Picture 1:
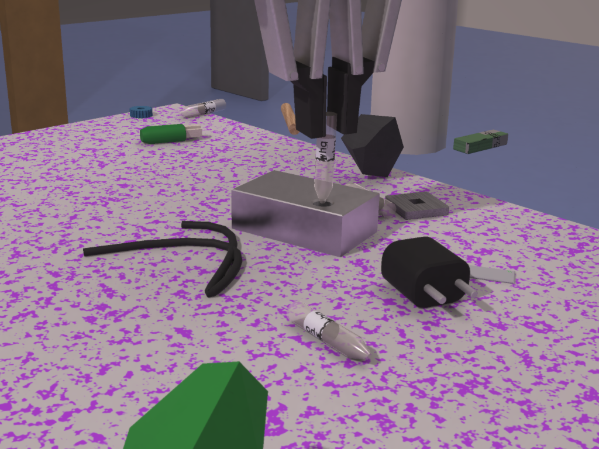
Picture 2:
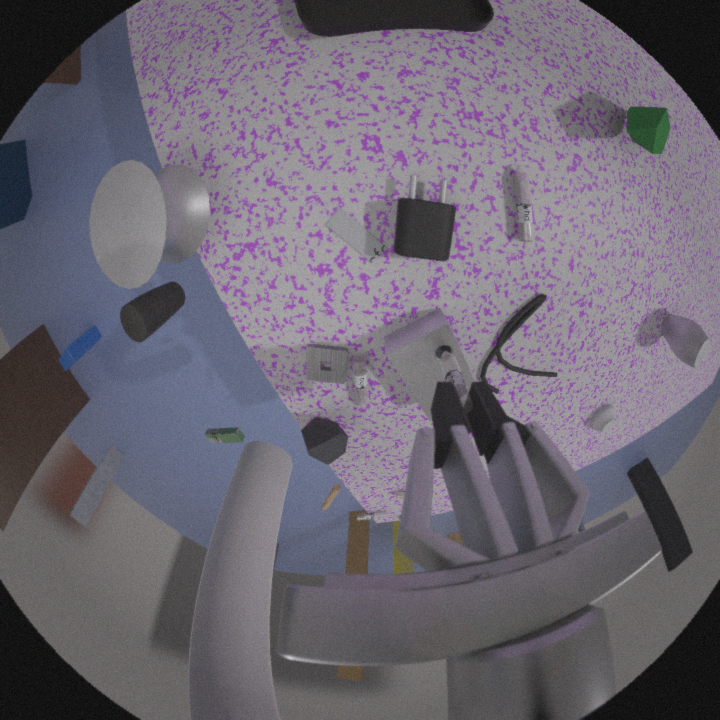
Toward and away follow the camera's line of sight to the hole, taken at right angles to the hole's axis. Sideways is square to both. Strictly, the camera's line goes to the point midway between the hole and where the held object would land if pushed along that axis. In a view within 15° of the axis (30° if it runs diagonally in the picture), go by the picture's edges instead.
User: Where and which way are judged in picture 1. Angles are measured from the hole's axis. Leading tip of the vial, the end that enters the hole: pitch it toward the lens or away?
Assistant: Away
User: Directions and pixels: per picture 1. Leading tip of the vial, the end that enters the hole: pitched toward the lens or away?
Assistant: Toward the lens
